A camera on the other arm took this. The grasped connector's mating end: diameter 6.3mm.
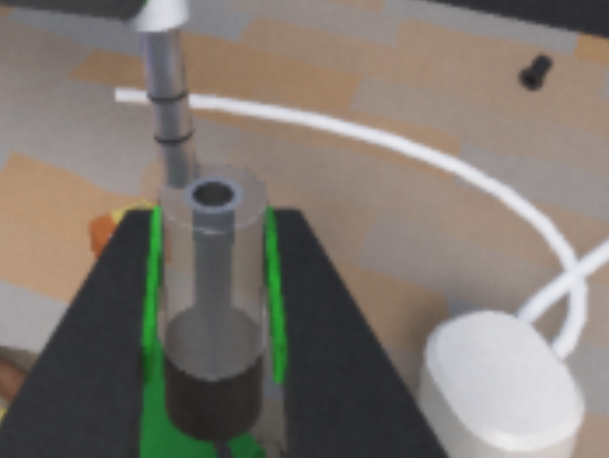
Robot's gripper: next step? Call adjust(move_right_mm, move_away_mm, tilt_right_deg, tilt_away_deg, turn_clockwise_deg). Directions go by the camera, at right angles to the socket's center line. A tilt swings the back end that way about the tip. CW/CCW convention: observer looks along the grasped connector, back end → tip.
adjust(5.4, 0.1, 6, -1, 0)

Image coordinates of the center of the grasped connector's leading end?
[180, 180]

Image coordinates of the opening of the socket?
[213, 194]

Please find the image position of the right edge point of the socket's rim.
[234, 194]

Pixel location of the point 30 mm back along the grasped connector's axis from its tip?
[156, 15]

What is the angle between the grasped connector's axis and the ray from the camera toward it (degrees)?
55 deg

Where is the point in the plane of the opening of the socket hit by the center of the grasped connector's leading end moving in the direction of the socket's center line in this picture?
[180, 195]

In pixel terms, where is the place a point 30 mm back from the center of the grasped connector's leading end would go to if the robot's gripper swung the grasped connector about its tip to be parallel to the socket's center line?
[177, 16]
